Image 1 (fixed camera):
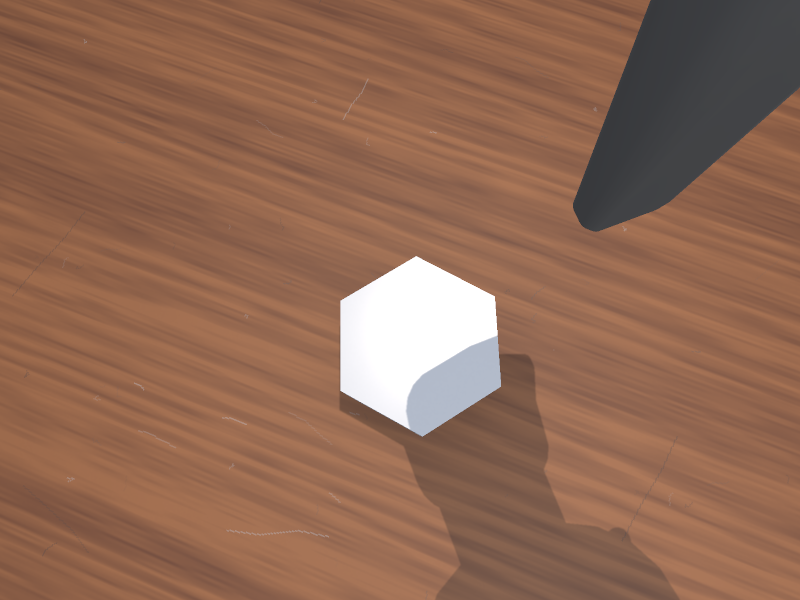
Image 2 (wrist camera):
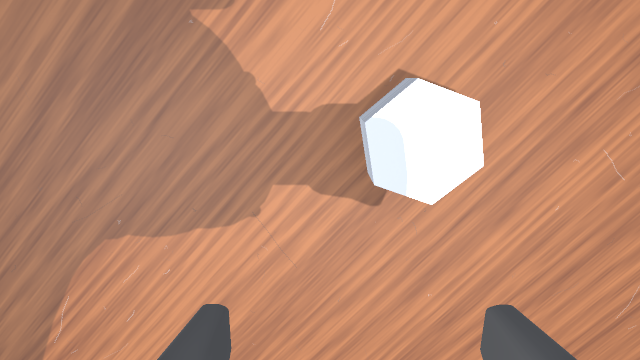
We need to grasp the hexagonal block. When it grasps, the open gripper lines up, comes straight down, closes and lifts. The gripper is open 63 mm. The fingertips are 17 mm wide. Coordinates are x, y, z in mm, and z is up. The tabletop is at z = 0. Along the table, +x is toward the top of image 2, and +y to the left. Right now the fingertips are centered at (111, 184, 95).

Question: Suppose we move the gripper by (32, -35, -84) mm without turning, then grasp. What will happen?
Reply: It's held firmly, and lifts cleanly.
